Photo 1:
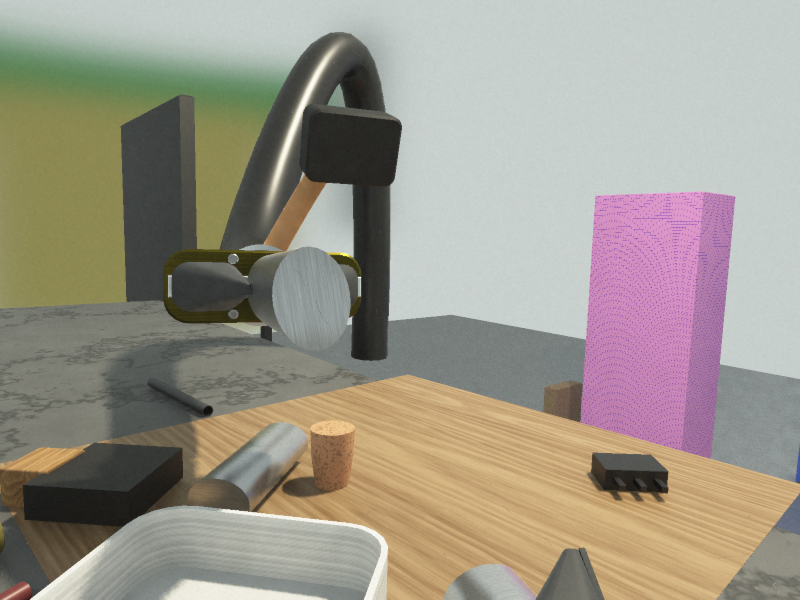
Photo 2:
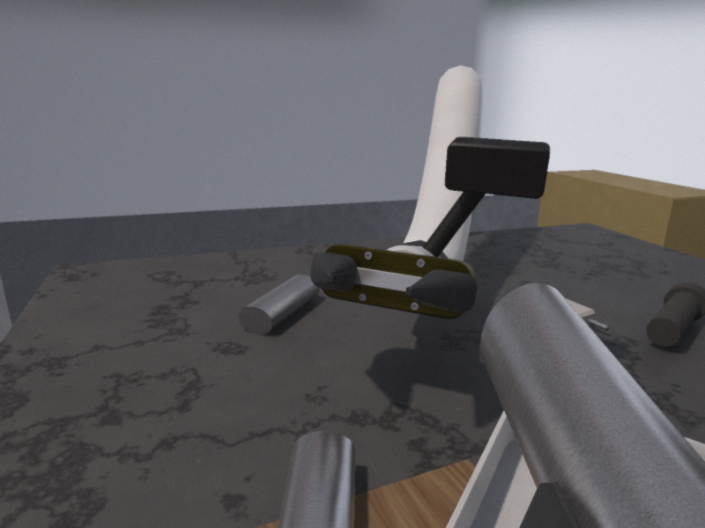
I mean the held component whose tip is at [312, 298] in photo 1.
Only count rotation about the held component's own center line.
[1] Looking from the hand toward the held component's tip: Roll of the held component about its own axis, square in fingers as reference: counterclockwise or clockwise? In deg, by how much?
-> 9.5 degrees clockwise

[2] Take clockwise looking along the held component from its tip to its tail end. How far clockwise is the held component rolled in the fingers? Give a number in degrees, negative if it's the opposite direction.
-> -9.5

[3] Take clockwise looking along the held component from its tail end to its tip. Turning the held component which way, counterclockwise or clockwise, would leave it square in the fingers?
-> counterclockwise

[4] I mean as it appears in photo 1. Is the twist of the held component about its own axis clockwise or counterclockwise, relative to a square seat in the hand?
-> counterclockwise
